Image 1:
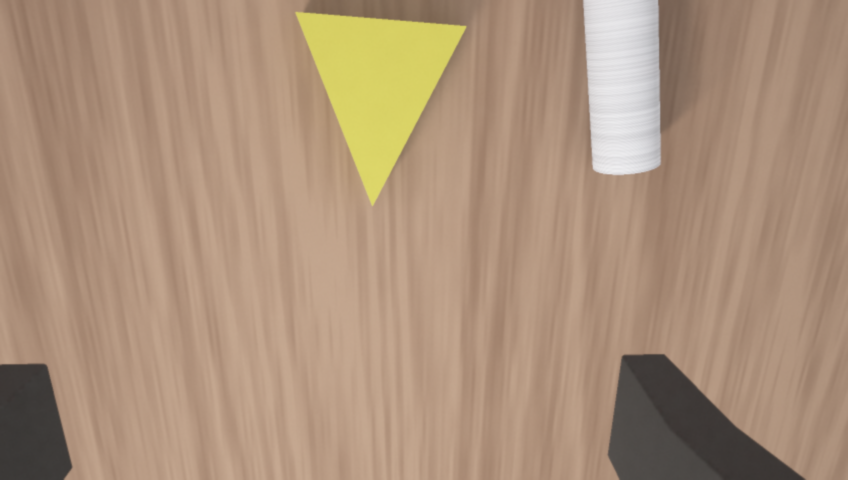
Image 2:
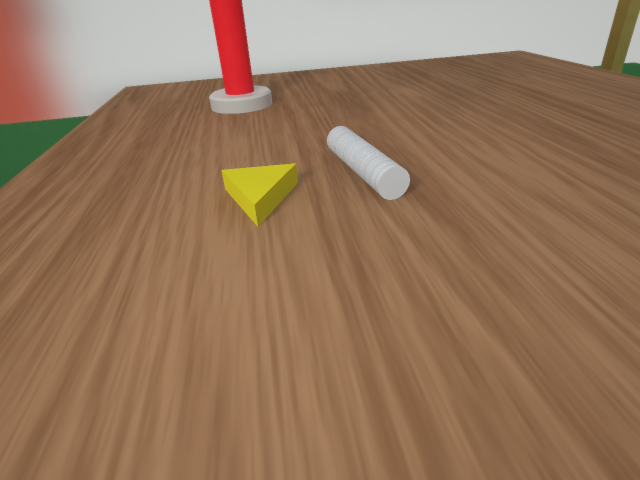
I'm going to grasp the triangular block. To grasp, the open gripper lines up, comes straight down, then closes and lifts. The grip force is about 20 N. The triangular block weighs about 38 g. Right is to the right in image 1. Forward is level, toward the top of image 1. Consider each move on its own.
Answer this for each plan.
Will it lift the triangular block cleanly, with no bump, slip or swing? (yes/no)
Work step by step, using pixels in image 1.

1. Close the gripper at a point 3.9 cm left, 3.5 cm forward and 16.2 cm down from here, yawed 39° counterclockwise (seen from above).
Open fingertips: [193, 164] and [364, 14]
Their height above the table: 0.7 cm
Way in: a finger hits the triangular block at [380, 37].
Answer: no

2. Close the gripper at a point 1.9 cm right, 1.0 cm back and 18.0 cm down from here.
Open fingertips: [317, 187] and [520, 187]
Their height above the table: -1.1 cm
Way in: a finger hits the table at [524, 215].
Answer: no

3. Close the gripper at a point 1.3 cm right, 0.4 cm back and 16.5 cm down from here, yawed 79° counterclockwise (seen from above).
Open fingertips: [386, 280] and [428, 73]
Their height above the table: 0.4 cm
Way in: a finger hits the triangular block at [406, 51].
Answer: no
